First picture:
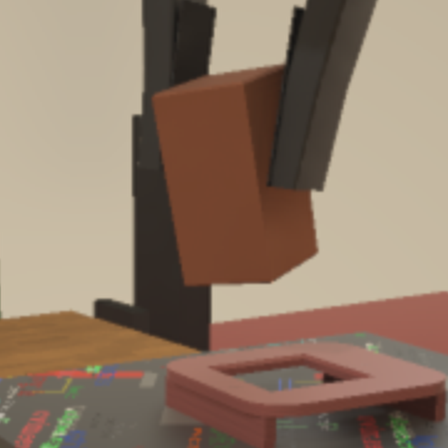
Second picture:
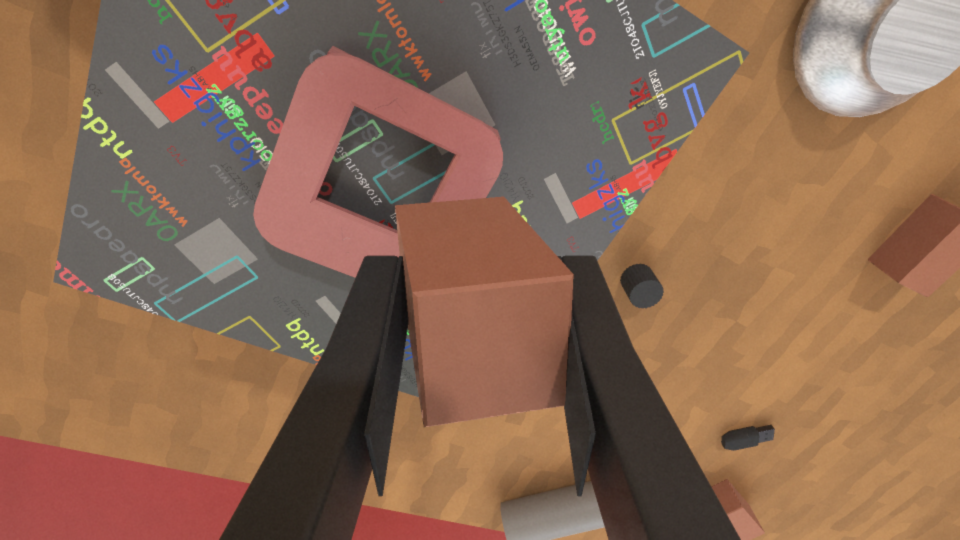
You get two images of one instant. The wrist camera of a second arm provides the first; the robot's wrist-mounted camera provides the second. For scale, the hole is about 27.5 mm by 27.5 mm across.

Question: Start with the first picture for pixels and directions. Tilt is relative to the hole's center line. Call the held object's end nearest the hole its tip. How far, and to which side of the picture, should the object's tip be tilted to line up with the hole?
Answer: 10° to the left
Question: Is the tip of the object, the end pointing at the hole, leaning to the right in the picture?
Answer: Yes
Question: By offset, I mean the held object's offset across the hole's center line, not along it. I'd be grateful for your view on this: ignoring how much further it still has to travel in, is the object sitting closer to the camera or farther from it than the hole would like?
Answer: farther
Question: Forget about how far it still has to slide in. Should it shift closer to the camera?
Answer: Yes
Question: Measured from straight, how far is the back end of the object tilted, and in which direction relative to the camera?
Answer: 5°, toward the camera
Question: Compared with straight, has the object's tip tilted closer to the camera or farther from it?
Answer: Farther from the camera.
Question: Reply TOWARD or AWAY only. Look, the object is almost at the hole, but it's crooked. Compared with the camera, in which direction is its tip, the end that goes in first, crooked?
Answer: AWAY
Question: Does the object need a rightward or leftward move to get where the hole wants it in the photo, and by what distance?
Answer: Rightward, 9.7 mm
